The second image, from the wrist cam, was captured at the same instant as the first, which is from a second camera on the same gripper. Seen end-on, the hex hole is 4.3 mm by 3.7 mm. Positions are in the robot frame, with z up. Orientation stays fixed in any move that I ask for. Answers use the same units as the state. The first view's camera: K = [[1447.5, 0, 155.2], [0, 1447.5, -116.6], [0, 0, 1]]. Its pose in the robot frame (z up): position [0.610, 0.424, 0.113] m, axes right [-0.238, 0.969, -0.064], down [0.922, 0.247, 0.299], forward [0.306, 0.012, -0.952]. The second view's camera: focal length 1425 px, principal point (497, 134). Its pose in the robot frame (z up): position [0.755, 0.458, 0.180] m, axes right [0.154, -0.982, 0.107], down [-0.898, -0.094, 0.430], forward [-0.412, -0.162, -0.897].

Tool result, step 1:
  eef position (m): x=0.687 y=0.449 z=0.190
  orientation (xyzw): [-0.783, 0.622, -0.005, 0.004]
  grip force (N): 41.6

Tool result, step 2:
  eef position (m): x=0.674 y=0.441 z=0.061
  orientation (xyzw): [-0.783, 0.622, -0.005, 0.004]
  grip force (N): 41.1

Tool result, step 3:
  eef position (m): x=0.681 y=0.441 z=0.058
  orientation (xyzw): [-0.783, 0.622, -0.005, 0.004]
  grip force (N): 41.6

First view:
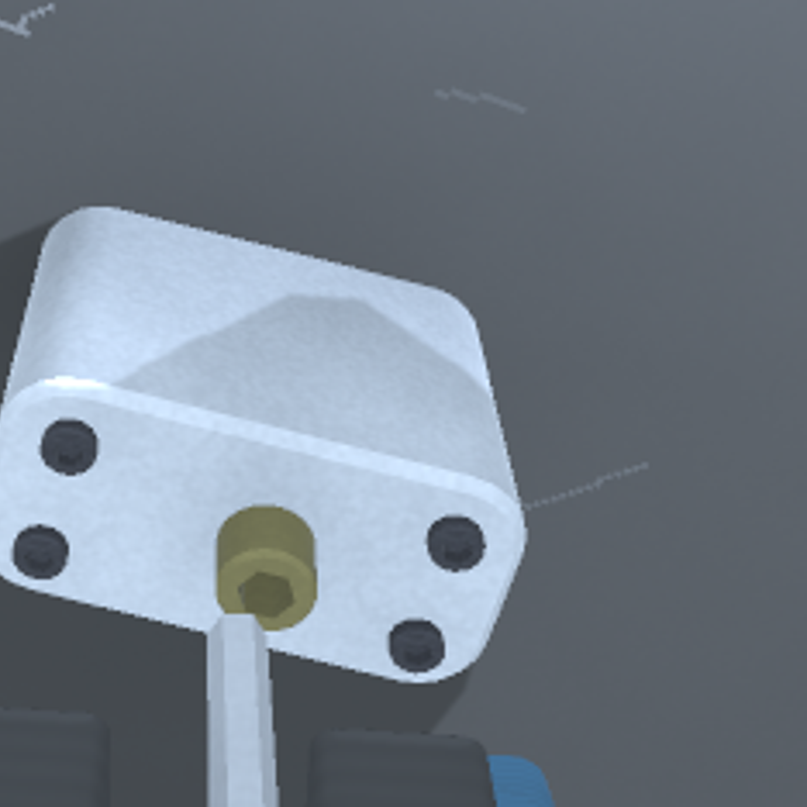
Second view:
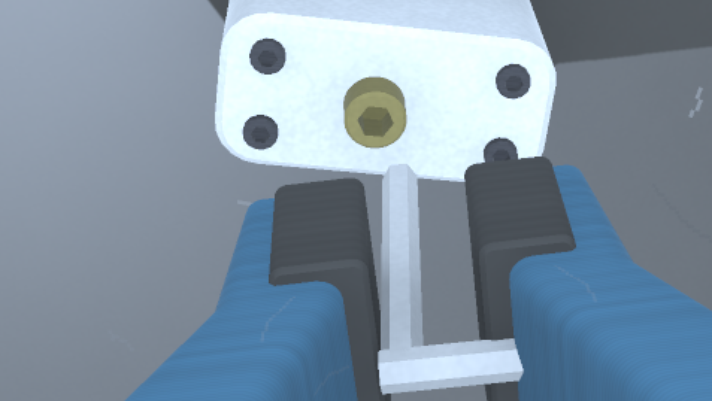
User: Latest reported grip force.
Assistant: 41.6 N

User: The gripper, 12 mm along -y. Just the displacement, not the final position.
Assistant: x=0.000 y=-0.012 z=0.000

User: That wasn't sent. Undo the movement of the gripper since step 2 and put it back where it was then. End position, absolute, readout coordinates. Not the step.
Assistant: x=0.674 y=0.441 z=0.061
